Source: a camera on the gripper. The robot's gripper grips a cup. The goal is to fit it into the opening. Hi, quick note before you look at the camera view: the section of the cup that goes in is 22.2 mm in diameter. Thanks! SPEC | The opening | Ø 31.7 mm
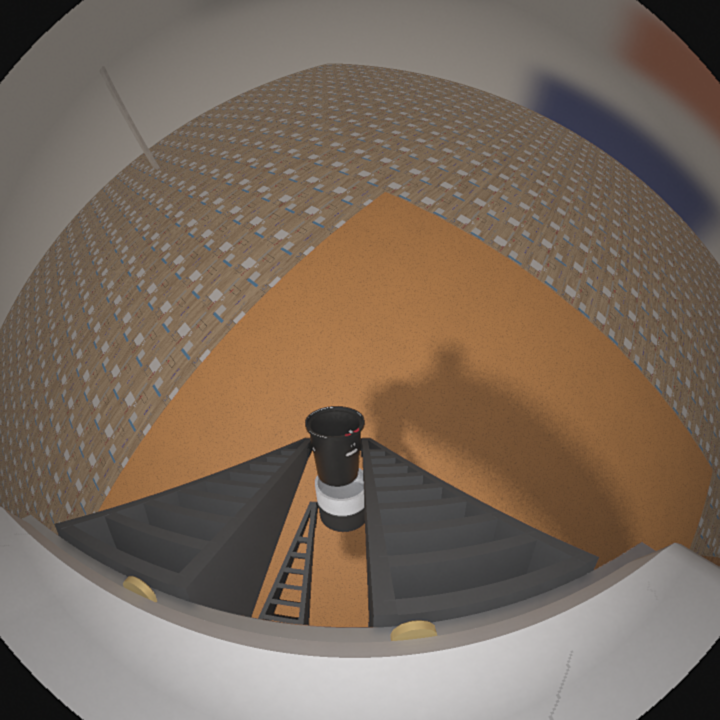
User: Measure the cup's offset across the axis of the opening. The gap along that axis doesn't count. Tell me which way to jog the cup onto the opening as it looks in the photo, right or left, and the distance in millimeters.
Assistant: Right, 1.9 millimeters
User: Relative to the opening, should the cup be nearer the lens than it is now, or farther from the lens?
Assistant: Farther
